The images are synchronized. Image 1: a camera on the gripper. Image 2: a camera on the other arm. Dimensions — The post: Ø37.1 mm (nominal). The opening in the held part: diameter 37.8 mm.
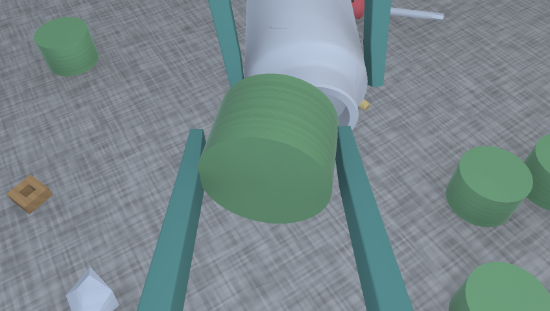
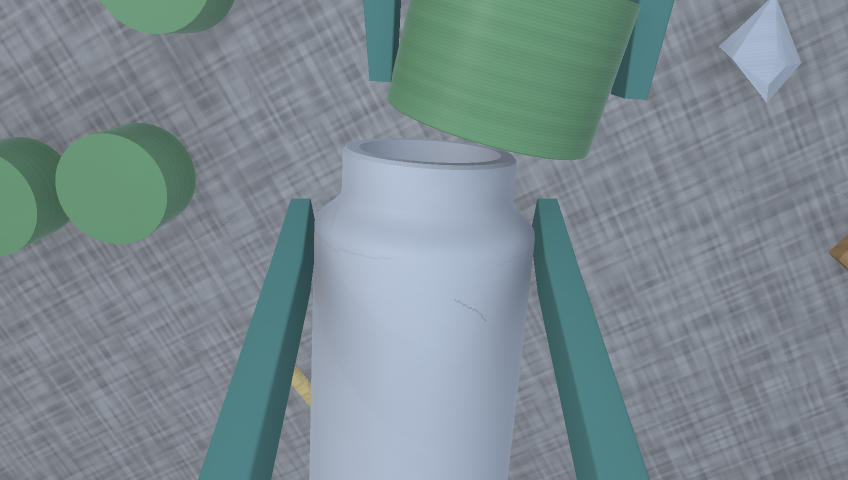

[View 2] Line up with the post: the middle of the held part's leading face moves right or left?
left
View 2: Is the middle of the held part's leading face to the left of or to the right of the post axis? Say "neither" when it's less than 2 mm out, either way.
right
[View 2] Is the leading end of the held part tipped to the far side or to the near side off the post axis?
far side
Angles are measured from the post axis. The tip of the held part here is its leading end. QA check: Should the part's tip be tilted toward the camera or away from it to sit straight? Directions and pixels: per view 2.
The tip should be tilted 5° toward the camera.
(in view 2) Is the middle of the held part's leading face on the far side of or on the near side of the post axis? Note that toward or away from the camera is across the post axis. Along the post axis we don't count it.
near side
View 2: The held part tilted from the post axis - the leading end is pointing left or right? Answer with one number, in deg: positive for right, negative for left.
-11
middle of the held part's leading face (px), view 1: x=278, y=121
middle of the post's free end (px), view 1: x=308, y=121
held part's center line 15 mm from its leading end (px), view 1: x=271, y=153
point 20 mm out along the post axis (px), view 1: x=312, y=165
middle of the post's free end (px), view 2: x=430, y=150
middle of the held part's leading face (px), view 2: x=487, y=124
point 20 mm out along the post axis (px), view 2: x=436, y=53
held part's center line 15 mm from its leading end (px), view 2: x=509, y=48
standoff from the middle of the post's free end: 0.73 cm
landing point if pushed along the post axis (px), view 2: x=483, y=160
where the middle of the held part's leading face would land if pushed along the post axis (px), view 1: x=278, y=105
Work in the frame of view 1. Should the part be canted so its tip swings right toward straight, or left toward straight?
Left
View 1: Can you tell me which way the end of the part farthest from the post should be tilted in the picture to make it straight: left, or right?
Right
